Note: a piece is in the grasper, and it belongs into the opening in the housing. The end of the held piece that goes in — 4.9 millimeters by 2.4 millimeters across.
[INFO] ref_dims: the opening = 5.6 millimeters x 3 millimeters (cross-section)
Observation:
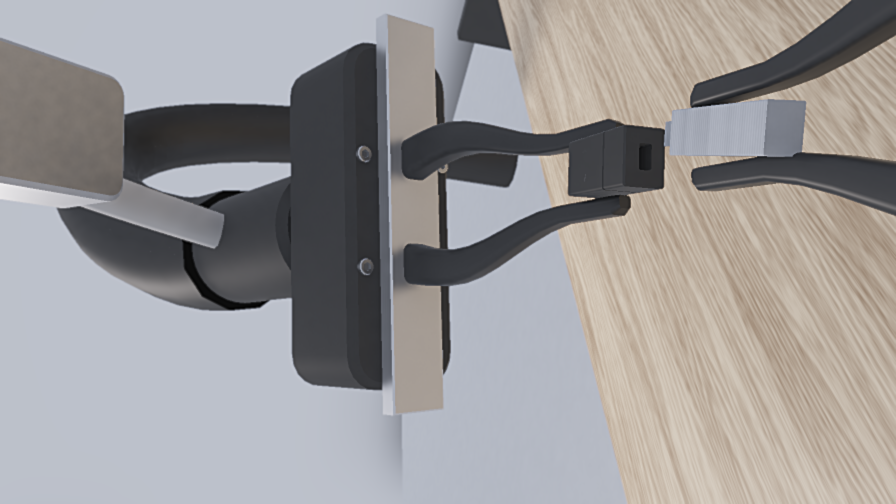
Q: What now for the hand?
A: Swing the piece's rear end 6° toward the top of the picture and 10° further from the camera, pivoting on its tip. Roll it 3° clockwise, as seen from its rear end. Move the piece 3 mm toward the bottom of the picture and 3 mm nearer to the camera. Then push it straight in.
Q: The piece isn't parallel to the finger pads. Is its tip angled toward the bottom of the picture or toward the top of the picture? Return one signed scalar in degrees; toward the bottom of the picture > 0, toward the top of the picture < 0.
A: -8
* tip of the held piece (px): (669, 134)
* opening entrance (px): (645, 156)
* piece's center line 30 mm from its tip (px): (758, 129)
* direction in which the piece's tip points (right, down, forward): [-0.20, -0.13, 0.97]
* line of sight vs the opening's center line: 35°
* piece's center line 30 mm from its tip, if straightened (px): (782, 103)
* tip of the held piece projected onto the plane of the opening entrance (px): (653, 138)
